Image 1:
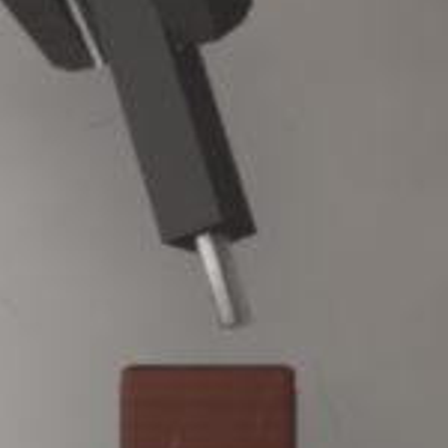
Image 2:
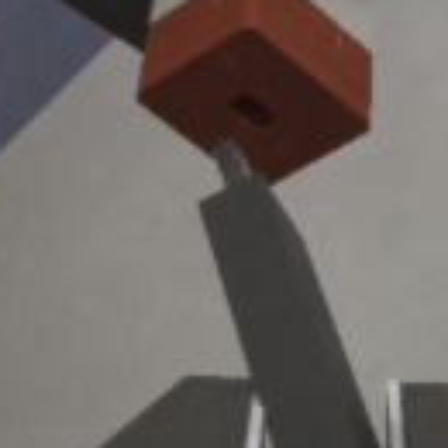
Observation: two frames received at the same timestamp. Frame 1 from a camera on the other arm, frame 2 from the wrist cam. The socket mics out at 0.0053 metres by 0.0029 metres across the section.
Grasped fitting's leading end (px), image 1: (237, 325)
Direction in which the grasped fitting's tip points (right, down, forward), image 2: [-0.27, -0.59, 0.76]
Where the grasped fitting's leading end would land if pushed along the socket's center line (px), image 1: (238, 367)
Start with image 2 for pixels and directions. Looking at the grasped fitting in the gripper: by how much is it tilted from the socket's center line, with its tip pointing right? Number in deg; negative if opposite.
-18
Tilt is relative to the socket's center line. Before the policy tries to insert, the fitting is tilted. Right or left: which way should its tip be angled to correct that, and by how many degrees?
Right, 18 degrees
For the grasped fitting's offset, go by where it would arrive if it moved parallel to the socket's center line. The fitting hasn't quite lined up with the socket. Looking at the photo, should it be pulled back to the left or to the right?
It should be pulled back to the right.
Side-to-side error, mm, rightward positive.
-1.9 mm
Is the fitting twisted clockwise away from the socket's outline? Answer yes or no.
Yes
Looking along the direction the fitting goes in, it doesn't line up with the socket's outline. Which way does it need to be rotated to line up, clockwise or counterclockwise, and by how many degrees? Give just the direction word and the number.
counterclockwise 20
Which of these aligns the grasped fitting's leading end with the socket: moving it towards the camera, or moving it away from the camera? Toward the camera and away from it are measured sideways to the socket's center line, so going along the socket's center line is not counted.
Towards
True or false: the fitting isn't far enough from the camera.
False
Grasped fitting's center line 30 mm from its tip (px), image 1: (156, 57)
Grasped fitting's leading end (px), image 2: (229, 156)
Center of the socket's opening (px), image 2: (253, 112)
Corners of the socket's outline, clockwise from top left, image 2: (225, 104), (245, 92), (281, 121), (260, 132)
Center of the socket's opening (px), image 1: (208, 367)
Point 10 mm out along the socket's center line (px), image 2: (245, 186)
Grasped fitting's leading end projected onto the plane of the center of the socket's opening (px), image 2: (233, 125)
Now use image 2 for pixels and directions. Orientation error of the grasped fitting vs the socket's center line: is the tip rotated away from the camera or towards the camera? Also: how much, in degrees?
Away, 6°
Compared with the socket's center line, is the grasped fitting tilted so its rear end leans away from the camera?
No
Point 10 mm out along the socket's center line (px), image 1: (208, 268)
